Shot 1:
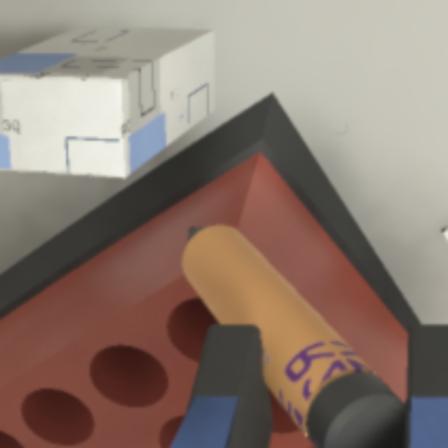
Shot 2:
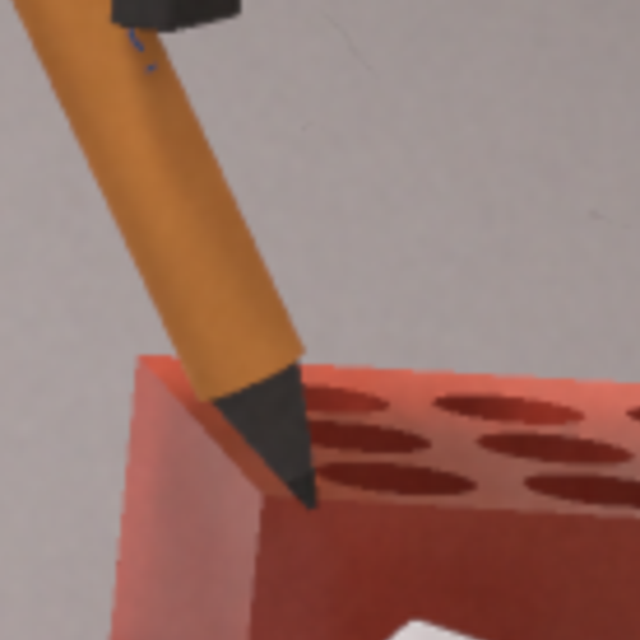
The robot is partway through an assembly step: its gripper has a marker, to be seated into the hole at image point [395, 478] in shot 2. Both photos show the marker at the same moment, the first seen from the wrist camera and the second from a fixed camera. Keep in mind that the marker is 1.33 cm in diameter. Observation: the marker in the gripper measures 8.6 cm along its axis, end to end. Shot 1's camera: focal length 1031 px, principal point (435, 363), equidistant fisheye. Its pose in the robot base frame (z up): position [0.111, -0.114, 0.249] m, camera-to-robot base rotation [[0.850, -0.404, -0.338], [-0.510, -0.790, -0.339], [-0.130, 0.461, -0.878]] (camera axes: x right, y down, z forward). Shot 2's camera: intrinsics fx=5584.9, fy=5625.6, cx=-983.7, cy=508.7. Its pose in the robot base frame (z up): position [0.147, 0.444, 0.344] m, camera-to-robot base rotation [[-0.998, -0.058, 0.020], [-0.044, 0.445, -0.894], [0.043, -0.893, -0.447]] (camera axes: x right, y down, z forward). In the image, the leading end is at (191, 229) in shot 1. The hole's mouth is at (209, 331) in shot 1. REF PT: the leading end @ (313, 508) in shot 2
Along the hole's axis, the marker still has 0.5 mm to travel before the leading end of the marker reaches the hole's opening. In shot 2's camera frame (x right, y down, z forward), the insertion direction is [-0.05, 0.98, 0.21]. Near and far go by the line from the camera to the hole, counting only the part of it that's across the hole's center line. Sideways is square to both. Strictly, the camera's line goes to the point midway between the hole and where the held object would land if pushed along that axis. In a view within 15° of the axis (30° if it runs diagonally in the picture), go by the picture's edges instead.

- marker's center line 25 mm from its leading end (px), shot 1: (229, 274)
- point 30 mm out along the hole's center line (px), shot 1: (183, 426)
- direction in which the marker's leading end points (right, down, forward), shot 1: [-0.47, -0.43, 0.77]
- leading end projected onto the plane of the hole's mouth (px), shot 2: (313, 512)
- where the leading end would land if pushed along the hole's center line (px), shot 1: (192, 228)

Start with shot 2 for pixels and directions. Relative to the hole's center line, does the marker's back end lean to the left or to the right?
left

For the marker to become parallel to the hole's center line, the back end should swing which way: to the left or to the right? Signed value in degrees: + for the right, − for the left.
30

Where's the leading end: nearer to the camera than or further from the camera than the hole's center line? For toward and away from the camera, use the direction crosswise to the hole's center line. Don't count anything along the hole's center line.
nearer

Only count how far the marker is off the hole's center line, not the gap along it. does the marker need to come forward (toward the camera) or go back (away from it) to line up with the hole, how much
back, 25.2 mm

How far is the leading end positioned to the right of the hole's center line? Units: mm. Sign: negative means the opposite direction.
-8.9
